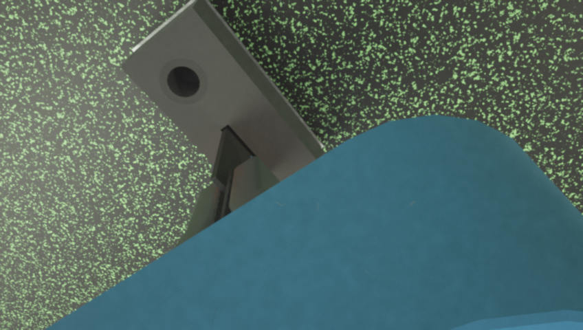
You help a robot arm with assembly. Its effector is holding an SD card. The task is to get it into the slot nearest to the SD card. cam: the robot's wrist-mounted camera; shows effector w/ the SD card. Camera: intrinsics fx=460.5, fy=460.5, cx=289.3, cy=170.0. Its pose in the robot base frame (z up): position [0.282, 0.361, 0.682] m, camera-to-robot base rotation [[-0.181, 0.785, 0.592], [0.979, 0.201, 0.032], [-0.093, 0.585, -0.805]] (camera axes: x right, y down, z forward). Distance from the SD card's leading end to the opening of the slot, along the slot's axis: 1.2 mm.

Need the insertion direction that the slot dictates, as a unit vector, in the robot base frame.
[0.10, -0.09, -0.99]

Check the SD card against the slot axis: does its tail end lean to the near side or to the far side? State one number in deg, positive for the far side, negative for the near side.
-0.1

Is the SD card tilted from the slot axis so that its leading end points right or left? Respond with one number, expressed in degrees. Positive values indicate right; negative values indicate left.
-0.1

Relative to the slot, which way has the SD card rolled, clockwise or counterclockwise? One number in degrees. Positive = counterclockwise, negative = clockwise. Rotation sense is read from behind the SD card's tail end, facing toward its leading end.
0.0

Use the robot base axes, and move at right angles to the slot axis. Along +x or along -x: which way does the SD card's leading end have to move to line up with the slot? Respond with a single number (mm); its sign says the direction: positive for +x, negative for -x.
+0.3

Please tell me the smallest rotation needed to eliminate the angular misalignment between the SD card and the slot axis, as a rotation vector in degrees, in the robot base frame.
[0, 0, 0]

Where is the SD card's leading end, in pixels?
[246, 153]

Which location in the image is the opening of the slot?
[246, 152]

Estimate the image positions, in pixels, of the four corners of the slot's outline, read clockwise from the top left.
[220, 129], [228, 124], [272, 173], [264, 178]

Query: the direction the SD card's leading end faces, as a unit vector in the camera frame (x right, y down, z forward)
[-0.02, -0.52, 0.85]

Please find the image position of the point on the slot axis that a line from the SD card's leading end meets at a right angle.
[246, 154]

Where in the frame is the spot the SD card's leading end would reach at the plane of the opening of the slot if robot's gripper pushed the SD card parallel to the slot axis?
[246, 151]
